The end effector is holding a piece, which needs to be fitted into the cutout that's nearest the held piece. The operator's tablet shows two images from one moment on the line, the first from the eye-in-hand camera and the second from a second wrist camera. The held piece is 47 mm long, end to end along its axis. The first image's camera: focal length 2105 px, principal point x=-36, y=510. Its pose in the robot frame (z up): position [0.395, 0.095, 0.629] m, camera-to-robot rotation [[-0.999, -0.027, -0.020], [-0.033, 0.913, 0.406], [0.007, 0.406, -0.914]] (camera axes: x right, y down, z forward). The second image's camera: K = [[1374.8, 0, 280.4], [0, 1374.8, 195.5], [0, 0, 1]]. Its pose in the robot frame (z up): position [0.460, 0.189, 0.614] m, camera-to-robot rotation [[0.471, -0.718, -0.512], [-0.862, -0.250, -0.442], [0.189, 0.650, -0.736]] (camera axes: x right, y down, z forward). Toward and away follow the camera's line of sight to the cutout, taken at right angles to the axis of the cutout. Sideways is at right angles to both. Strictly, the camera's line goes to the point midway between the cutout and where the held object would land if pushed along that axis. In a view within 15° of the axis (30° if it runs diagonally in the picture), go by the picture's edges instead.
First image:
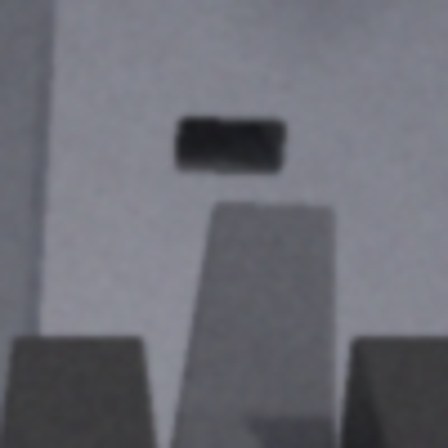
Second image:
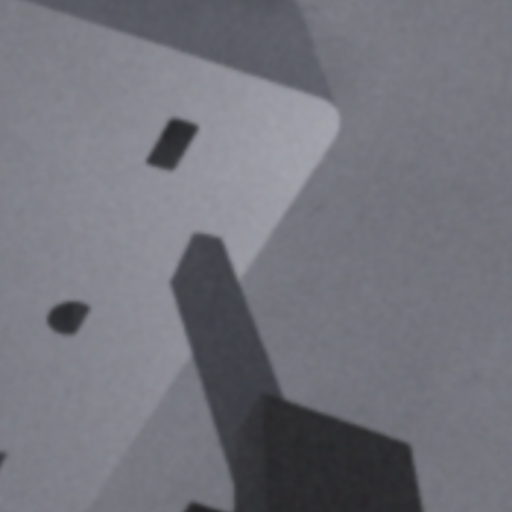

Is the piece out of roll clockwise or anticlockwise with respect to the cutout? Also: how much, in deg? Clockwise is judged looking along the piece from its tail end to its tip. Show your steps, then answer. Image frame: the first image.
Across its tip, its midline runs from x=210, y=230 to x=333, y=235
Matched to the cutout, that would run from x=210, y=228 to x=333, y=237
So it's rolled about 2° anticlockwise
Answer: anticlockwise, 2°
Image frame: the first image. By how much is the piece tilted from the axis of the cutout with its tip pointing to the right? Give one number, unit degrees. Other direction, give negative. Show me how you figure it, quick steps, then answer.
Tip at x=271, y=232
30 mm back along its center line: x=255, y=422
If it were straight, that would be at x=362, y=417
The difference has a component of 98.0 px to the left
At about 21.81 px/mm, that's 98.0 / 21.81 = 4.5 mm
Its tail end leans asin(4.5 / 30) = 9° that way, so its tip points to the right
Answer: 9
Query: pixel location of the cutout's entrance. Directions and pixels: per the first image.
x=230, y=146
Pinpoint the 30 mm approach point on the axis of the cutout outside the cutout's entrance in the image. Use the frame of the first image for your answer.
x=296, y=281
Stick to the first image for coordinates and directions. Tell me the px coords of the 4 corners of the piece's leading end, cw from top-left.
x=212, y=200, x=335, y=206, x=331, y=264, x=209, y=258
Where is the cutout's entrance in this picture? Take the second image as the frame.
x=172, y=144
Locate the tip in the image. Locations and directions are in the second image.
x=196, y=262
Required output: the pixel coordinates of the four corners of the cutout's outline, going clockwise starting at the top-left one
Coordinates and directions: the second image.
x=171, y=116, x=201, y=125, x=173, y=171, x=144, y=163
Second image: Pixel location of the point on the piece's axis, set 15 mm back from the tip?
x=226, y=347
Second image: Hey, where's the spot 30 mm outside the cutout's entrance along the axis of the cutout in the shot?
x=210, y=327
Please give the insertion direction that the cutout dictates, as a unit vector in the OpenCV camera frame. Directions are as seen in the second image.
[-0.19, -0.65, 0.74]
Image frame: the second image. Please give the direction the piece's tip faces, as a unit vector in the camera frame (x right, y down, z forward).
[-0.25, -0.52, 0.82]
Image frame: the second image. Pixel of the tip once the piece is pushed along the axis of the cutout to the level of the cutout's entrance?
x=171, y=144
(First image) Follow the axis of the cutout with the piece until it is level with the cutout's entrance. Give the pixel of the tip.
x=230, y=147
